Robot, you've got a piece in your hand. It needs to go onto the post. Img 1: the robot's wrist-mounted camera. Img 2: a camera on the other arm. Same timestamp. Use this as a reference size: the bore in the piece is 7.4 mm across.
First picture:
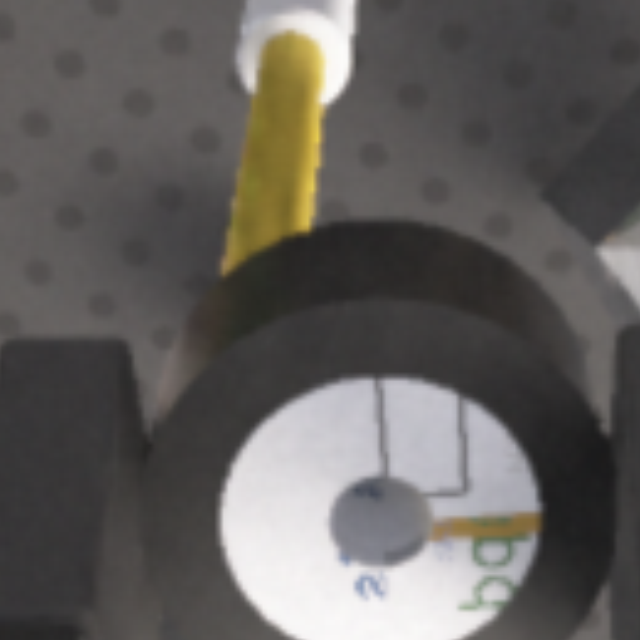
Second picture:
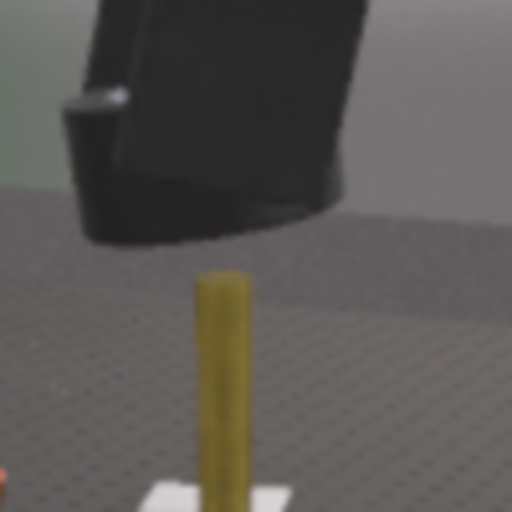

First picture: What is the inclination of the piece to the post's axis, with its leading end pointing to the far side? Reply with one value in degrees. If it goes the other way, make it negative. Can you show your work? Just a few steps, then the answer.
Leading end at (376, 420)
10 mm back along its center line: (379, 479)
If it were straight, that would be at (373, 496)
The difference has a component of 16.6 px to the near side
At about 11.2 px/mm, that's 16.6 / 11.2 = 1.5 mm
Its back end leans asin(1.5 / 10) = 9° that way, so its leading end points to the far side
Answer: 9
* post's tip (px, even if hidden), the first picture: (250, 381)
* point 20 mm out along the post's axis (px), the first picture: (229, 532)
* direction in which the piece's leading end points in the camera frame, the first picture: [-0.04, -0.44, 0.90]
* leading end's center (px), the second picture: (214, 217)
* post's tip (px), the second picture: (224, 277)
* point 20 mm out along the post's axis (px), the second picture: (223, 111)
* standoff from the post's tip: 5.4 mm
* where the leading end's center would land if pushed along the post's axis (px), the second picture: (215, 260)
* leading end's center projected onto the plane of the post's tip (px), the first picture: (377, 383)

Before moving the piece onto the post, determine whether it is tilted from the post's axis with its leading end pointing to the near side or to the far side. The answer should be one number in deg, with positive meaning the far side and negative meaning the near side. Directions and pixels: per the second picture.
-1

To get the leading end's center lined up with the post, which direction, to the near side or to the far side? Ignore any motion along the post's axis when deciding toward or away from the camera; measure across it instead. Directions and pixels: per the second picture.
near side

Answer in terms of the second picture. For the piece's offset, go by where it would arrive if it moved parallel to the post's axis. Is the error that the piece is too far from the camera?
Yes
